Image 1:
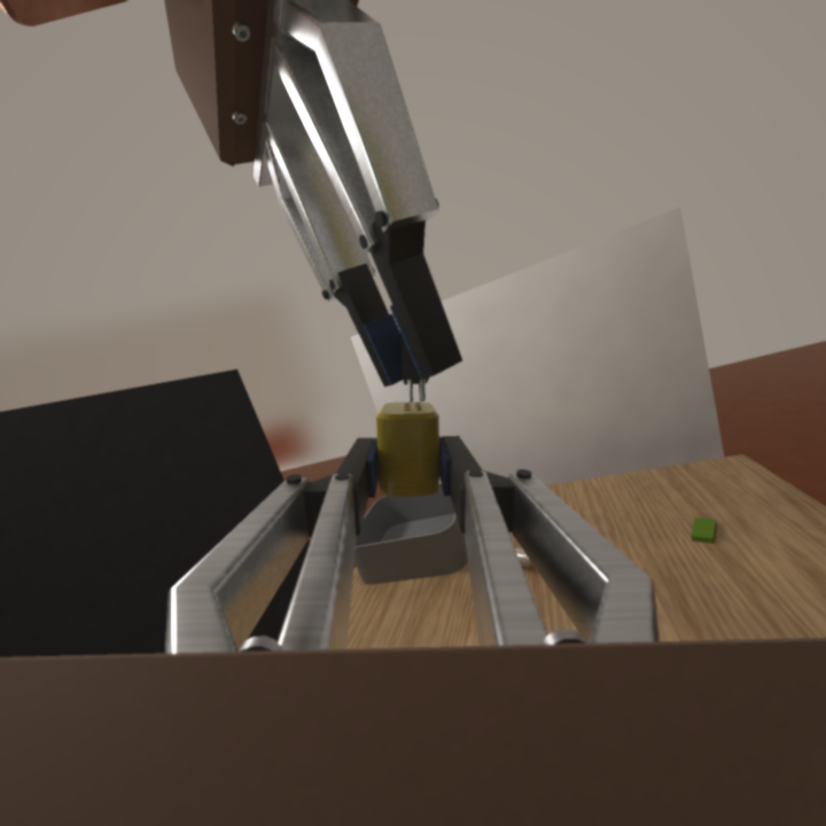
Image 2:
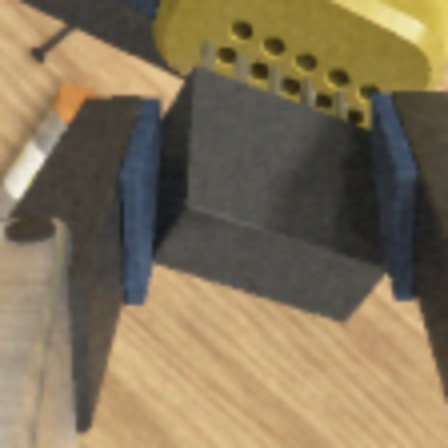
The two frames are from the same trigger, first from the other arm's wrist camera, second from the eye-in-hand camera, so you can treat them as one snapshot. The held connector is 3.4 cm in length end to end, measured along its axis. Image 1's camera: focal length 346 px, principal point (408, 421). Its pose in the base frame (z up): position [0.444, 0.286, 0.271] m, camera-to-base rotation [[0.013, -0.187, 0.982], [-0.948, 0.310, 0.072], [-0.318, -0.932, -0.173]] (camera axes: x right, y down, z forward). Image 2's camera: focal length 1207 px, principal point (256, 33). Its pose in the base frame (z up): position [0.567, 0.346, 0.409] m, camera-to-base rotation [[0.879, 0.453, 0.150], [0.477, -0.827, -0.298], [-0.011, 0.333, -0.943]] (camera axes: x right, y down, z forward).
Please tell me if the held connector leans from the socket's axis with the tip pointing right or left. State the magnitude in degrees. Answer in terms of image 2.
left, 9 degrees
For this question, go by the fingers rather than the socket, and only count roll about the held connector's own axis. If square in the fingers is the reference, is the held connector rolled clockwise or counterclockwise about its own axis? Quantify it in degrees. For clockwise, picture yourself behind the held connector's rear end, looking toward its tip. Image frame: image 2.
clockwise, 27 degrees
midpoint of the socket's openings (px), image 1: (413, 406)
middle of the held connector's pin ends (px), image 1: (416, 401)
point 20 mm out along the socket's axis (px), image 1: (412, 362)
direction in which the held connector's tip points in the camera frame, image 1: [0.04, 1.00, 0.02]
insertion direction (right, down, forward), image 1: [0.02, 0.98, 0.19]
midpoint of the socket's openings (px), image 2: (298, 75)
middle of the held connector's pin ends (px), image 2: (266, 83)
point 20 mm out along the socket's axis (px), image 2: (278, 167)
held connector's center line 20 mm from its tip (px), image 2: (268, 185)
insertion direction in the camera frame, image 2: [0.15, -0.56, 0.81]
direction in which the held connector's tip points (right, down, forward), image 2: [0.00, -0.62, 0.79]
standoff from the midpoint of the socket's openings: 3.0 mm
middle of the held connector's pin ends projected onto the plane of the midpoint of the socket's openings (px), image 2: (269, 71)
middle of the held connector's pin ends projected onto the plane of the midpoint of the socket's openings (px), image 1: (416, 407)
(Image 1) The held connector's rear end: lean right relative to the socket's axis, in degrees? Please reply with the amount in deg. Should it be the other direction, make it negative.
-1
